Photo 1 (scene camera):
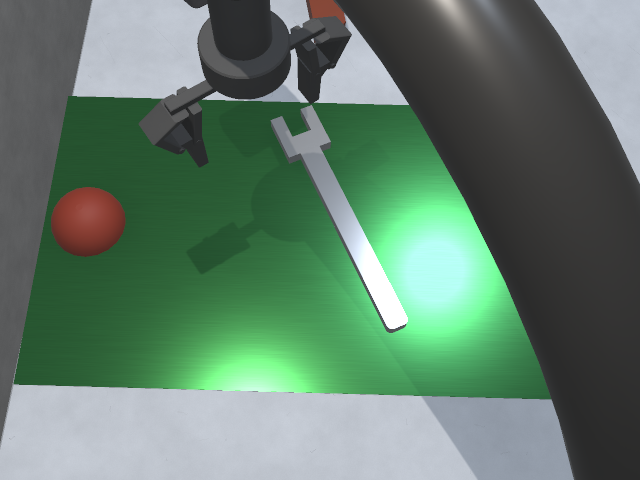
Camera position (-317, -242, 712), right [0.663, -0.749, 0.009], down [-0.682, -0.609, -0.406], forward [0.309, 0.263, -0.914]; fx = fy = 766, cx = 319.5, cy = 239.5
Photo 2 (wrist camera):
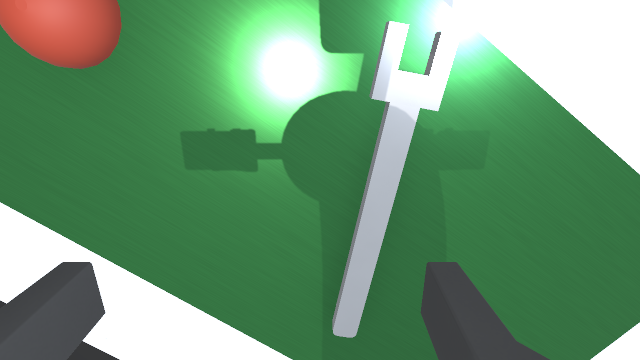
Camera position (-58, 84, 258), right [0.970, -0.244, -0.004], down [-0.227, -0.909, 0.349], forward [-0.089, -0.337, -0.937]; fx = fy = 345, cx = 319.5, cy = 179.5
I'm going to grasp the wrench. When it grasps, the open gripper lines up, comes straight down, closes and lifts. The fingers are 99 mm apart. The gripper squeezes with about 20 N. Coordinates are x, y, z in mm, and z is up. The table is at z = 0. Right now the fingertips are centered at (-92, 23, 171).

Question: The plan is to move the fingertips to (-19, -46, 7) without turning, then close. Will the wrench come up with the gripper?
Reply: Yes

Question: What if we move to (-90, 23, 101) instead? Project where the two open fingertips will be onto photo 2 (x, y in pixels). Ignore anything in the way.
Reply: (187, 197) and (387, 196)

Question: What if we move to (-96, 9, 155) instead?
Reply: (132, 292) and (404, 292)

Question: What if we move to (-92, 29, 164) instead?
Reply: (104, 260) and (414, 260)
